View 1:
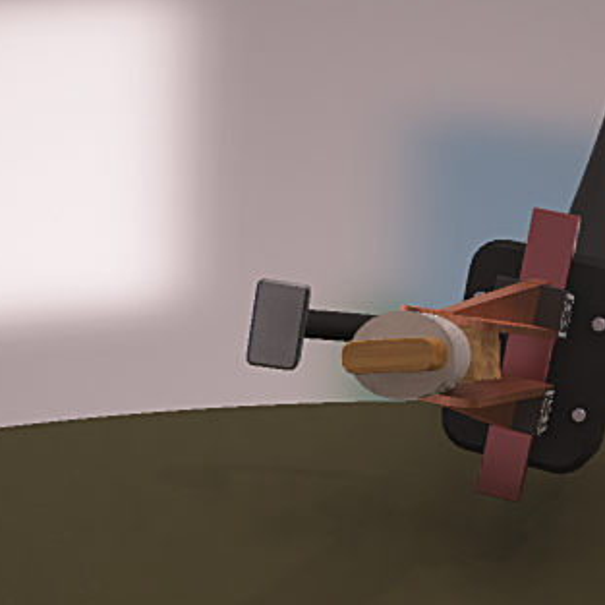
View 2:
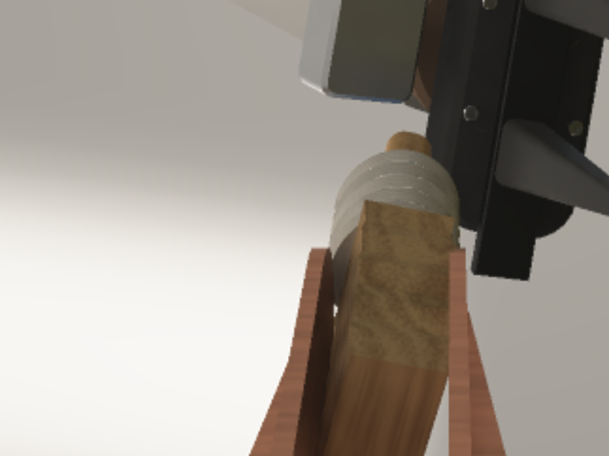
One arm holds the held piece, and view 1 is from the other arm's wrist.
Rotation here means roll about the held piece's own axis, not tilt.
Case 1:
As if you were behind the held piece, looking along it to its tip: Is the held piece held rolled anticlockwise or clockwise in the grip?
clockwise
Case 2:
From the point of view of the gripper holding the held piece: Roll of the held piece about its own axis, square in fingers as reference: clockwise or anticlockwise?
clockwise
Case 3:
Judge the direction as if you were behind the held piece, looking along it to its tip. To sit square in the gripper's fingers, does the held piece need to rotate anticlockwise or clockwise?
anticlockwise
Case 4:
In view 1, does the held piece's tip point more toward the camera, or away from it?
toward
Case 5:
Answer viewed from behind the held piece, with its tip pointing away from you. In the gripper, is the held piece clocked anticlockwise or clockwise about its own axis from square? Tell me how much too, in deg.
13° clockwise
